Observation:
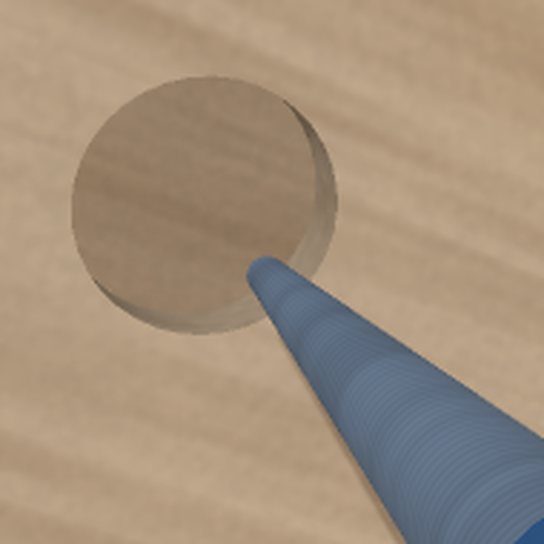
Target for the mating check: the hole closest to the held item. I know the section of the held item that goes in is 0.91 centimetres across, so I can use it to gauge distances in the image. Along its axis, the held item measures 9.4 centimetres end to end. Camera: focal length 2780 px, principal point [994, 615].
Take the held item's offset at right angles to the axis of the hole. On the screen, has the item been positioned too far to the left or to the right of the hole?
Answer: It has been positioned too far to the right.
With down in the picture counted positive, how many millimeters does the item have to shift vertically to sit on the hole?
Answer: -1 mm
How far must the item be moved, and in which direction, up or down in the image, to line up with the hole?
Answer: 1 mm up
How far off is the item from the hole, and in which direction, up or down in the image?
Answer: 1 mm down
